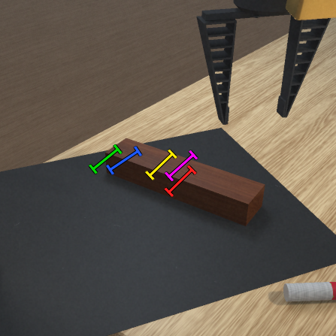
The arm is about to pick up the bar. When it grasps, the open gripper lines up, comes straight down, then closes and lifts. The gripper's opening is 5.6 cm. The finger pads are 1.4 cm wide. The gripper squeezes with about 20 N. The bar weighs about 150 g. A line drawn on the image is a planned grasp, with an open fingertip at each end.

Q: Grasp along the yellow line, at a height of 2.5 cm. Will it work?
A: Yes
